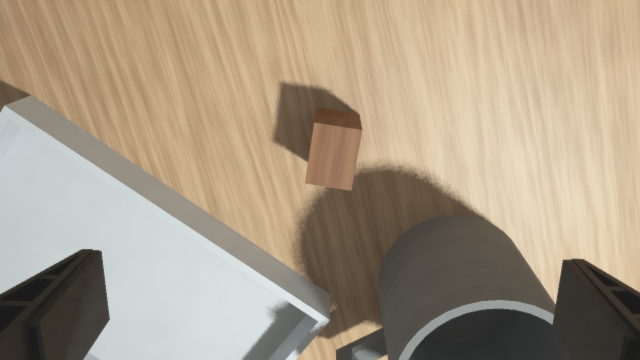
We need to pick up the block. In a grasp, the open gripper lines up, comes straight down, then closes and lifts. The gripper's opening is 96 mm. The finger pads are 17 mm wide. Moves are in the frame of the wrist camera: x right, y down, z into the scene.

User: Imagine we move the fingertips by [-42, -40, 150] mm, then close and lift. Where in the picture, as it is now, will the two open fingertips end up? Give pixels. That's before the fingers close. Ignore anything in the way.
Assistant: [133, 143] and [337, 146]

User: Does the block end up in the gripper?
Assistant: No

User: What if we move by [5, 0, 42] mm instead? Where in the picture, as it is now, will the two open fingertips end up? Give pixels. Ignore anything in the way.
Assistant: [176, 258] and [513, 265]

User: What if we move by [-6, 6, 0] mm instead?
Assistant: [80, 310] and [530, 320]
